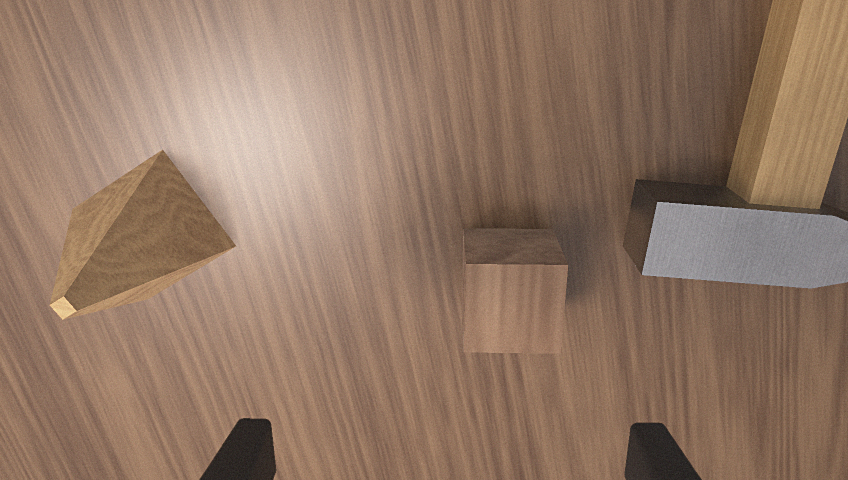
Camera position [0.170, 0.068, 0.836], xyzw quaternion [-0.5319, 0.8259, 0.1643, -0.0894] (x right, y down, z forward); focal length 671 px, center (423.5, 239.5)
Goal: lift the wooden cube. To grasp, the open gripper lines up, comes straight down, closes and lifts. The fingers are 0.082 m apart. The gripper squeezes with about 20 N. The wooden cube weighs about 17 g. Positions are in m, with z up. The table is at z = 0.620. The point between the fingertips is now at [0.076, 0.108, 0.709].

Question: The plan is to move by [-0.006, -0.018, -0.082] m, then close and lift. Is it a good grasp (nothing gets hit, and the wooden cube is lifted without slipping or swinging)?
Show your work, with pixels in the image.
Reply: Open fingertips: [384, 287] and [623, 289]
Their height above the table: 0.007 m
Way in: clear.
The fingers overlap it by 0.024 m from their tips.
Width at the pads: 0.030 m
Once gripped, the pads press on it head-on.
Weight: about 17 g
Center of mass: [509, 288], 0.004 m horizontally from the middle of where it's gripped
The pads can hold that.
Answer: Yes
